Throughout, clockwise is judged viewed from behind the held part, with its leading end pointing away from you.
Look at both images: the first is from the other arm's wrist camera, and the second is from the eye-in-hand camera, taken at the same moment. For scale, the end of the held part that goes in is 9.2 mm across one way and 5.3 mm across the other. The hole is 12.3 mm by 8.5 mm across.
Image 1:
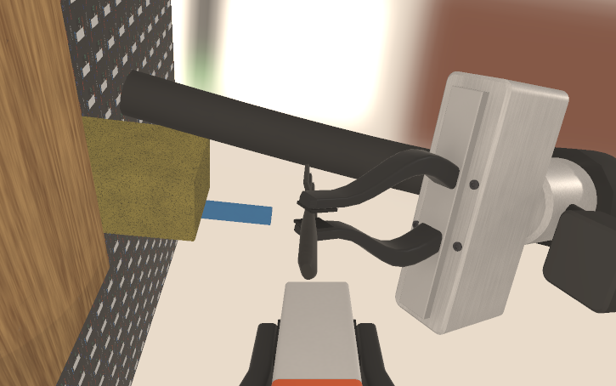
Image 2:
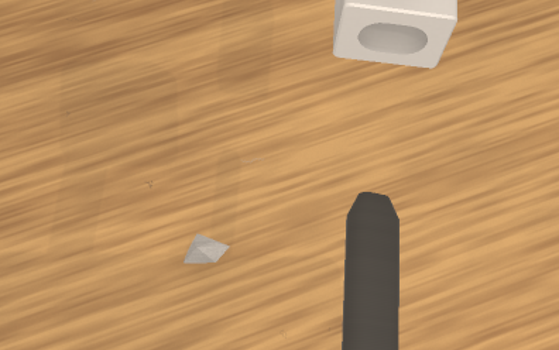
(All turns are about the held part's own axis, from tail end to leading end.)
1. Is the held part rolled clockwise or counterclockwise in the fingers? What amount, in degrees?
clockwise, 25 deg

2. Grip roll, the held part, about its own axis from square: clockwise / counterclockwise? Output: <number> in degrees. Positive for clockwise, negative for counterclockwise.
25

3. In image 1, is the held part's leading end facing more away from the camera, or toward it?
toward
